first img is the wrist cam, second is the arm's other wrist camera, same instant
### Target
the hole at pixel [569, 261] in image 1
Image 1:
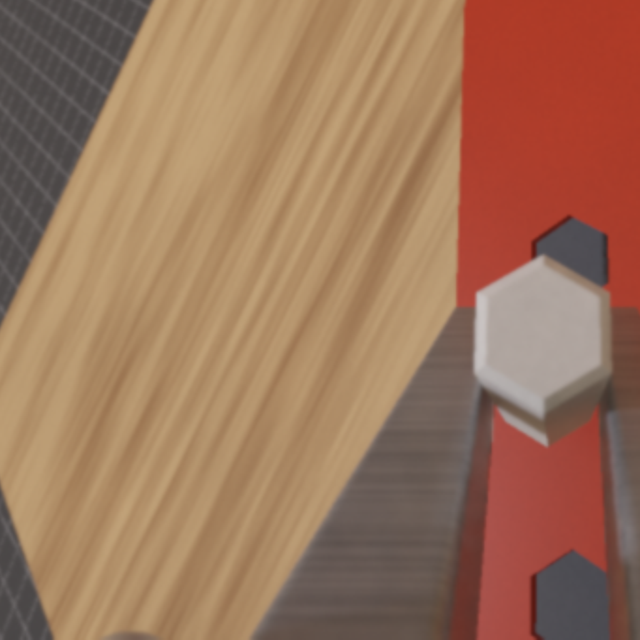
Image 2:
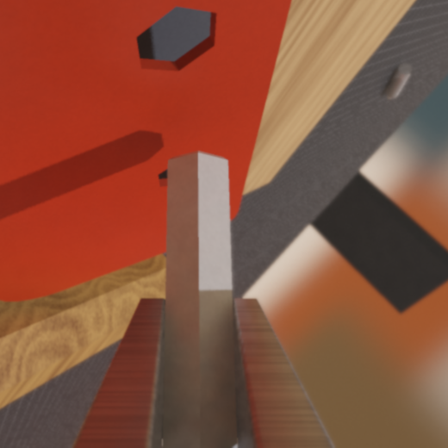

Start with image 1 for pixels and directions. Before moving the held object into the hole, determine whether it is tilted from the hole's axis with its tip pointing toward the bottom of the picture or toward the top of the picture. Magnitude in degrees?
Down, 8°
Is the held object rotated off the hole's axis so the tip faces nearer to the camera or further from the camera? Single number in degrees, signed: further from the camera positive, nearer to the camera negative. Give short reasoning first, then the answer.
Tip at [548, 396]
50 mm back along its center line: [543, 330]
If it were straight, that would be at [297, 358]
The difference has a component of 201.7 px nearer to the camera
At about 12.25 px/mm, that's 201.7 / 12.25 = 16.5 mm
Its tail end leans asin(16.5 / 50) = 19° that way, so its tip points further from the camera
So: 19
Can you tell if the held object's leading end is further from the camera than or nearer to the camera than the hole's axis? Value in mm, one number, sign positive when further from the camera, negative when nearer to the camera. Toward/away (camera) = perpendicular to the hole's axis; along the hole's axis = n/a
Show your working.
Image 1: tip at [548, 396], hole at [569, 261]
Image 2: tip at [197, 162], hole at [183, 172]
Let g be the gap along the axis, d the offset away from image 1's camera, and s the offset downward in image 1
s ≈ 15.8 mm
In image 1 it looks -4.3 mm out along the axis: 0.38 g + 0.91 d - 0.14 s = -4.3
In image 2 it looks -0.5 mm out along the axis: 0.91 g + 0.19 d - 0.36 s = -0.5
Solving: g = 6.8 mm, d = -5.1 mm
So: -5.1
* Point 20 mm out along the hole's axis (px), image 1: [506, 230]
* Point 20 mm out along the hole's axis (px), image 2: [220, 262]
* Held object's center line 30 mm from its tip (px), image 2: [198, 354]
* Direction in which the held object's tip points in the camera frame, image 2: [0.00, -0.93, 0.37]
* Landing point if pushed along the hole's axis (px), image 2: [183, 130]
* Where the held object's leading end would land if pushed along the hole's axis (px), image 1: [568, 399]
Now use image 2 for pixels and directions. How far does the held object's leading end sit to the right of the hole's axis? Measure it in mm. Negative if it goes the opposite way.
3.1
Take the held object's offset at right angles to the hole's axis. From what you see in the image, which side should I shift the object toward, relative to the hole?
The left
